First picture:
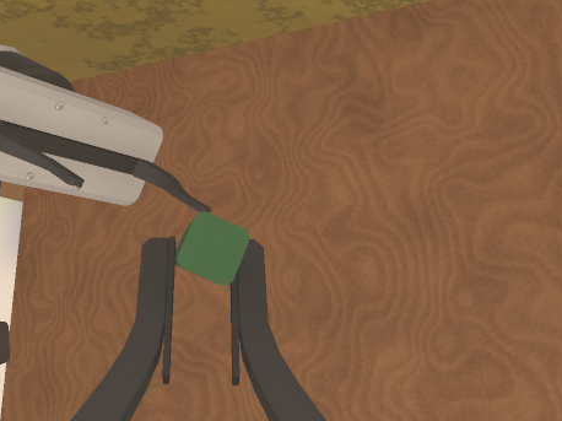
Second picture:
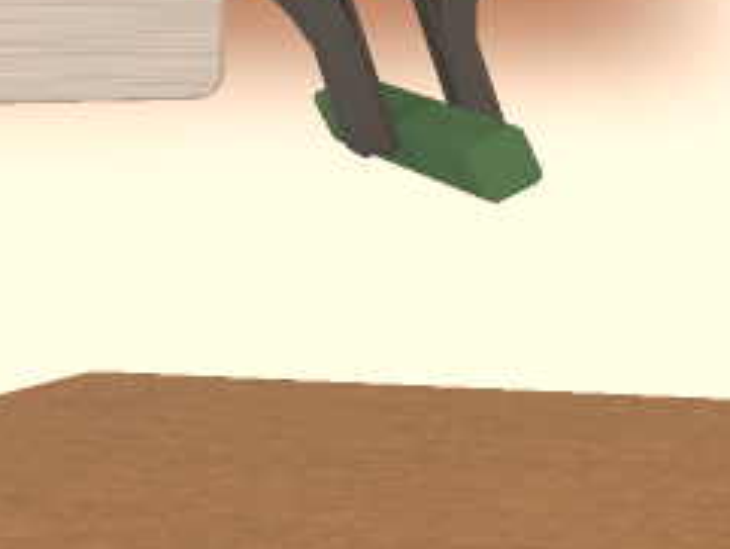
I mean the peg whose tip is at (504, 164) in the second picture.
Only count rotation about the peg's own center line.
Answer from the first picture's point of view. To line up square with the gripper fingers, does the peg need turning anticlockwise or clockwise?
anticlockwise
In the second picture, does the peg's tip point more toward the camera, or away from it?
toward
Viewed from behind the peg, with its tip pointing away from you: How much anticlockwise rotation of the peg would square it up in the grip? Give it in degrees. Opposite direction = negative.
22
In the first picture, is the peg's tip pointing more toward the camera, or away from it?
away
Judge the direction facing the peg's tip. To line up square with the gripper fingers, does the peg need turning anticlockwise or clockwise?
clockwise
